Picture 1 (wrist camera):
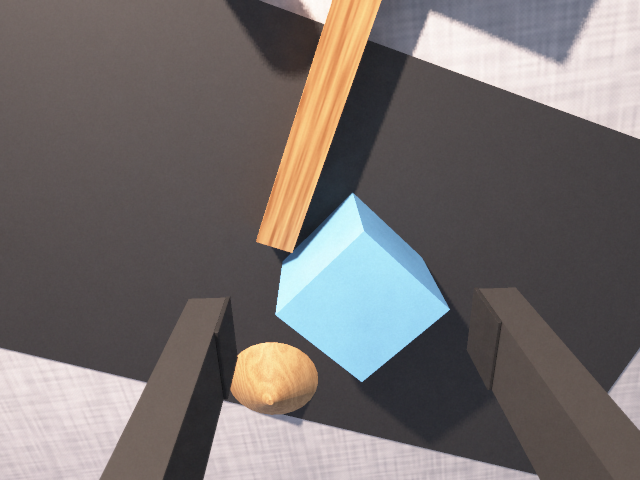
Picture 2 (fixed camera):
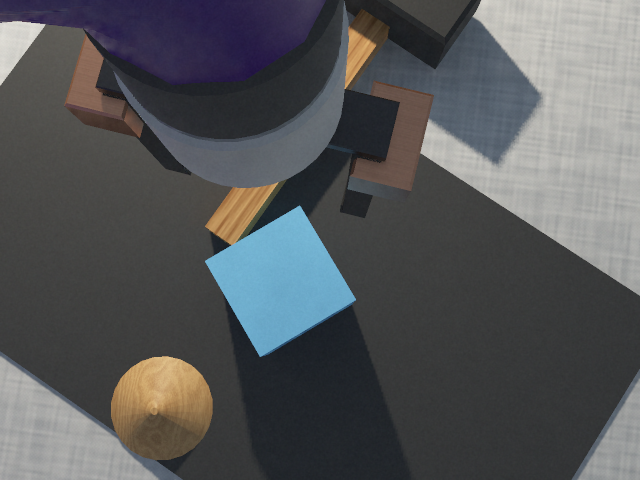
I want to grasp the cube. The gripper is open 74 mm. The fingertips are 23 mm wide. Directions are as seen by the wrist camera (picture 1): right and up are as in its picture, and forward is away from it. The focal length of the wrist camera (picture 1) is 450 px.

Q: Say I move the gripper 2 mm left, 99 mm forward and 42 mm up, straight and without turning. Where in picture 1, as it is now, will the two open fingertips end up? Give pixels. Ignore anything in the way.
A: (266, 213) and (404, 208)

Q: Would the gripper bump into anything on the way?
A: No.

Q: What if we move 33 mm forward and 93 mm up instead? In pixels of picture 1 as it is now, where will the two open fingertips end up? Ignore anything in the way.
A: (250, 71) and (441, 64)

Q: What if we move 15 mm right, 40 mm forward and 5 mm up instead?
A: (289, 295) and (473, 289)
